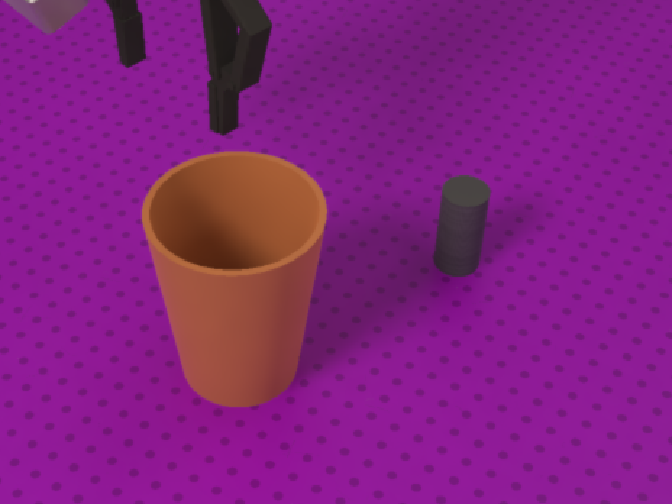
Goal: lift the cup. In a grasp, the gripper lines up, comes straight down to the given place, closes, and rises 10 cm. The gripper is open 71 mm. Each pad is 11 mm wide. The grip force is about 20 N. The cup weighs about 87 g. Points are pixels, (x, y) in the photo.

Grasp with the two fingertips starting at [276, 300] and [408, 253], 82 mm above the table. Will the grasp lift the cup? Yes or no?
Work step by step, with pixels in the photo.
Way in: a finger hits the cup at [268, 271].
Answer: No
